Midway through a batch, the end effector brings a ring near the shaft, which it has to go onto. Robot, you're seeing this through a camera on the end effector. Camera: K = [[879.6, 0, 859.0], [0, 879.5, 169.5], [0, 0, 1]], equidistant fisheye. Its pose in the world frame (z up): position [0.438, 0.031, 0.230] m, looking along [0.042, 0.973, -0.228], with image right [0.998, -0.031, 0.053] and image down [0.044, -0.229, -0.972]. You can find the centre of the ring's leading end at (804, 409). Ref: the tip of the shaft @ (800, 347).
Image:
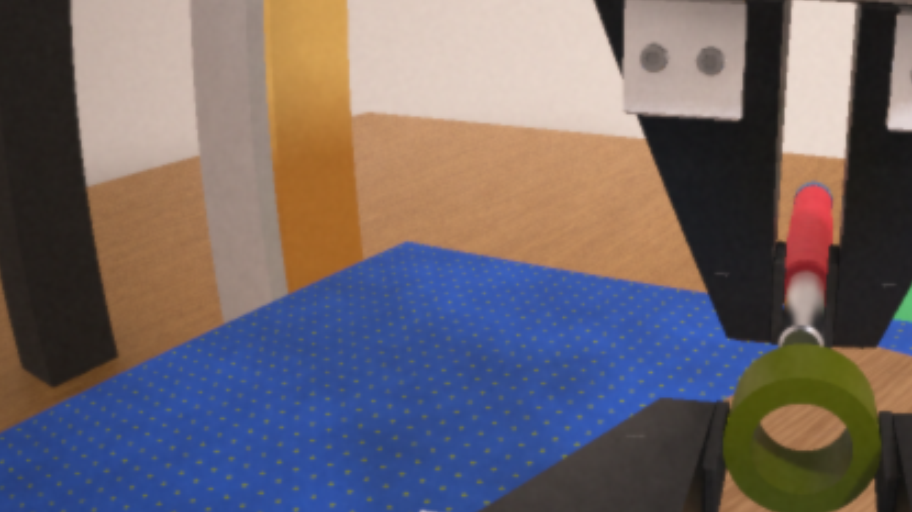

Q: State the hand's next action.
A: It's lined up and straight, so slide it straight on.

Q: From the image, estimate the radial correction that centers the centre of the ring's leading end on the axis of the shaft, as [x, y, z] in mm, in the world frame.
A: [-1.0, 0.1, 1.3]

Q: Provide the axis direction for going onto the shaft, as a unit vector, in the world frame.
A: [0.00, 1.00, -0.08]

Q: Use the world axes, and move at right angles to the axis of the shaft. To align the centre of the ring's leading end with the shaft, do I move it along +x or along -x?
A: -x
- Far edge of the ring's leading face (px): (799, 472)
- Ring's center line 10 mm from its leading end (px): (802, 442)
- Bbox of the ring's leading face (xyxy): [733, 343, 875, 472]
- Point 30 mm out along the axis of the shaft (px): (794, 431)
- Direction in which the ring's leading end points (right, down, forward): [-0.04, -0.15, 0.99]
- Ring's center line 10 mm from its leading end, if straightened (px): (802, 442)
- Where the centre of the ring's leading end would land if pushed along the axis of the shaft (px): (807, 355)
